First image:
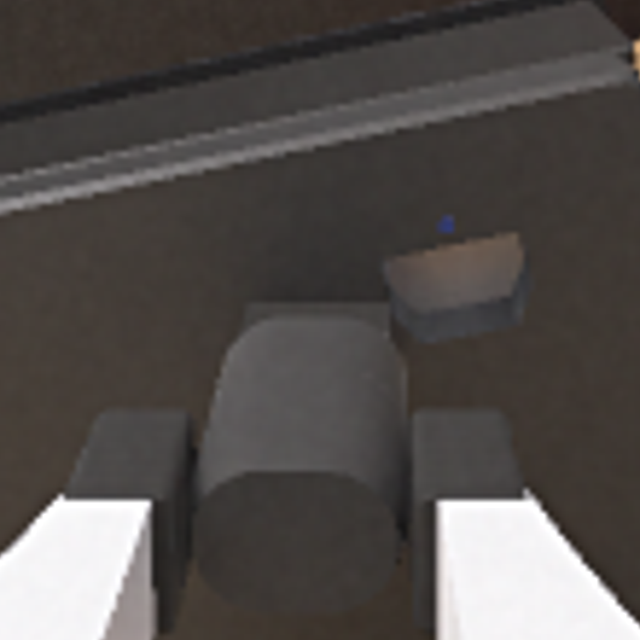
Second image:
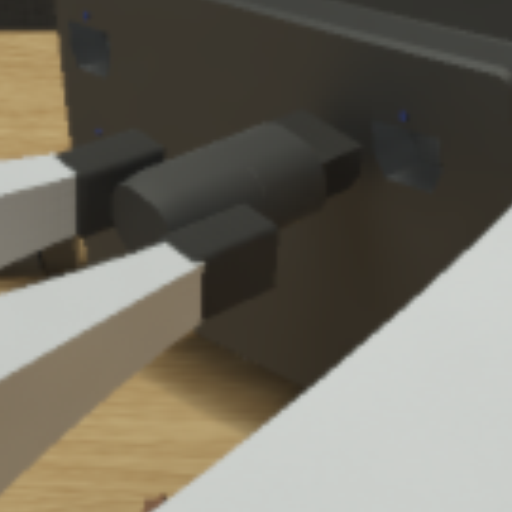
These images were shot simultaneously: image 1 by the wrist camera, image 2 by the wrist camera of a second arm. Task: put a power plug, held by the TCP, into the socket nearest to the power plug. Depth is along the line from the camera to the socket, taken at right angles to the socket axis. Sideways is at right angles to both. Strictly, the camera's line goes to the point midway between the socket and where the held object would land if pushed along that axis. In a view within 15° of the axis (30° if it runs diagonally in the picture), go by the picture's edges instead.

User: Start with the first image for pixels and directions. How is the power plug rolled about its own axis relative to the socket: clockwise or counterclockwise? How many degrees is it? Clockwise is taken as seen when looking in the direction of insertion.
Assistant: clockwise, 12°
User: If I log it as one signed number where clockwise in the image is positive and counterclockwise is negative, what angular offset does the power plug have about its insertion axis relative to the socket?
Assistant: 12°
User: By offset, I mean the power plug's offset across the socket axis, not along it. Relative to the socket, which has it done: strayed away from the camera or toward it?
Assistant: away
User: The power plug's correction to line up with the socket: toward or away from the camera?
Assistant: Toward
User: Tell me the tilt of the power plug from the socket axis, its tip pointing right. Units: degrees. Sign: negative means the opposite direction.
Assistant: 1
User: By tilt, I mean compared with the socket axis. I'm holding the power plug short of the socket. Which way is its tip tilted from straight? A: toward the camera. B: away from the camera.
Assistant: A
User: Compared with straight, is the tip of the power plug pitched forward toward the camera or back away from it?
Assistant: The tip is pitched forward toward the camera.
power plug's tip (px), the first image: (319, 344)
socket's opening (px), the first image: (460, 290)
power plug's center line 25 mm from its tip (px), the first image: (308, 428)
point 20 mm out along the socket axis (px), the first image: (470, 345)
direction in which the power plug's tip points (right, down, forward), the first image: [0.03, -0.28, 0.96]
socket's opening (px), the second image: (406, 157)
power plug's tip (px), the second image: (331, 150)
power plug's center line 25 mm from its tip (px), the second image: (243, 188)
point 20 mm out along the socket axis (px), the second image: (338, 187)
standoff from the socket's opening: 2.9 mm
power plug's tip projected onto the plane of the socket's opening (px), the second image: (340, 146)
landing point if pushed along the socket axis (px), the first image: (320, 337)
